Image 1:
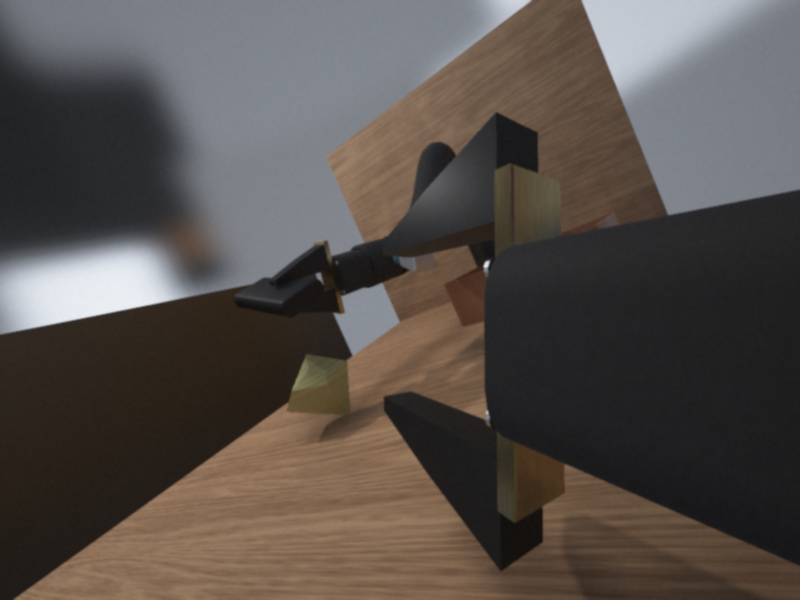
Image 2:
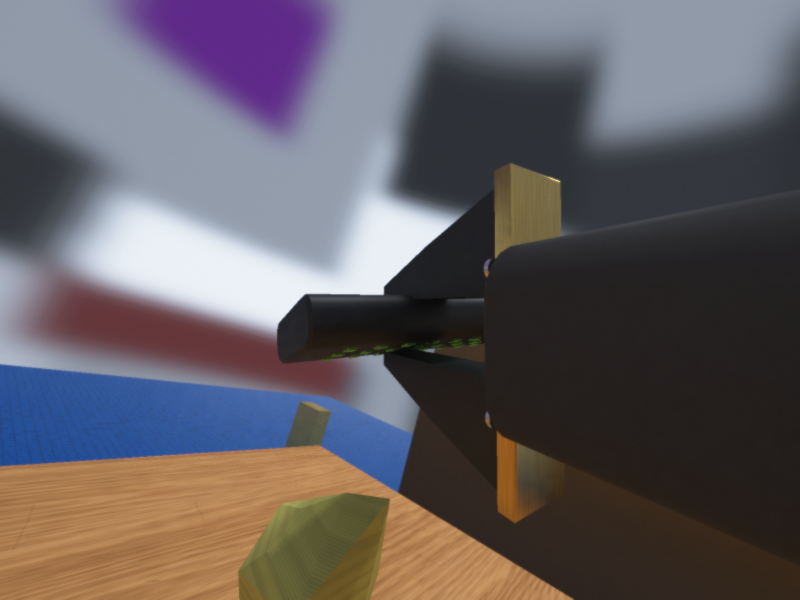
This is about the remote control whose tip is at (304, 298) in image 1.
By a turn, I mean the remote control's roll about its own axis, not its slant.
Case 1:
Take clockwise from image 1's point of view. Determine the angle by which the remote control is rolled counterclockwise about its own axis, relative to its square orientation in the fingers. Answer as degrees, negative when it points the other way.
15.6
